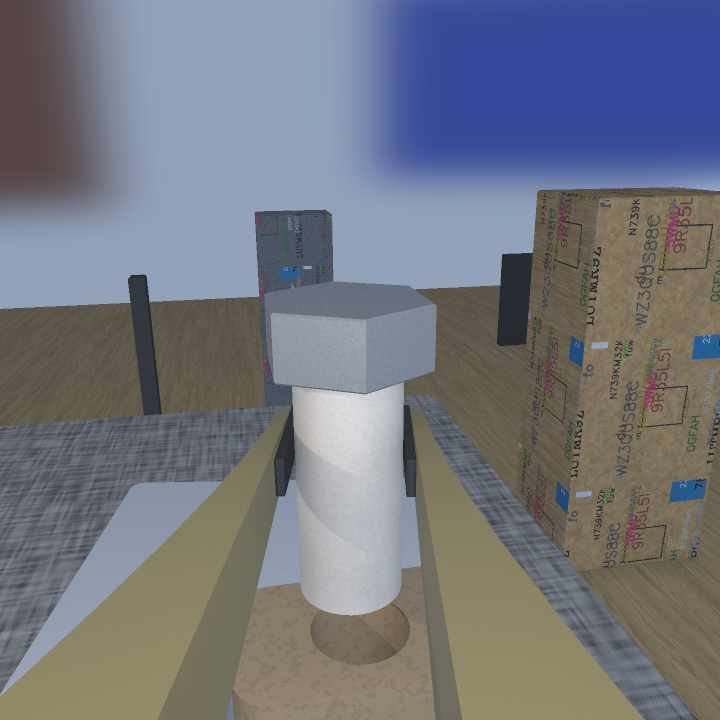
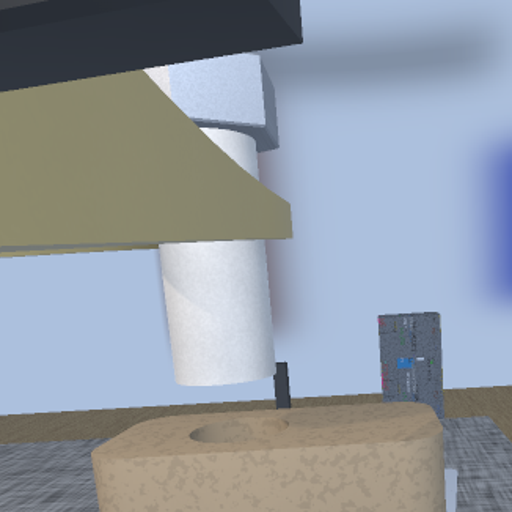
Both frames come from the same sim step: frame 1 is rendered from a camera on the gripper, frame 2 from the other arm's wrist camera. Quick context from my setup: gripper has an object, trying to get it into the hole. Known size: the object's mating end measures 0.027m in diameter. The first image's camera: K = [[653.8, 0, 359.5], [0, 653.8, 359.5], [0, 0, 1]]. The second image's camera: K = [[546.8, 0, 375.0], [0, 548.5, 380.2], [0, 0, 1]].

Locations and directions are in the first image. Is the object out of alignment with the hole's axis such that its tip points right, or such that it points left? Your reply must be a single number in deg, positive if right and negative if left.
0.0
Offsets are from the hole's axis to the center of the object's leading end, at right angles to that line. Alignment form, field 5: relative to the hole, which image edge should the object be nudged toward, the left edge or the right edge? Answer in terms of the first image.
Right edge
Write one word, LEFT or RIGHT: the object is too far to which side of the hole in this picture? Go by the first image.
LEFT
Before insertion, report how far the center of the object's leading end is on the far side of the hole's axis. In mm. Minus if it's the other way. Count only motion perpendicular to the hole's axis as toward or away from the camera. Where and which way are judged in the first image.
0
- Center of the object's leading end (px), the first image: (350, 581)
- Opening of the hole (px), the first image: (360, 627)
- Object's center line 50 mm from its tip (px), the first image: (348, 407)
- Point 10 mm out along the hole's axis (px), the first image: (359, 596)
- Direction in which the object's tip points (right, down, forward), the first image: [0.01, 0.95, 0.31]
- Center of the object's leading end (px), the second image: (227, 376)
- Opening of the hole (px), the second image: (240, 429)
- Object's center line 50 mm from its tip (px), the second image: (207, 187)
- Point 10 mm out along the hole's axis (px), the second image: (236, 394)
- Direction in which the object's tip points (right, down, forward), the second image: [0.06, 0.98, 0.17]
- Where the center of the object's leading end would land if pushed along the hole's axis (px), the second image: (232, 428)
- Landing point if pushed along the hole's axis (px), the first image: (351, 626)
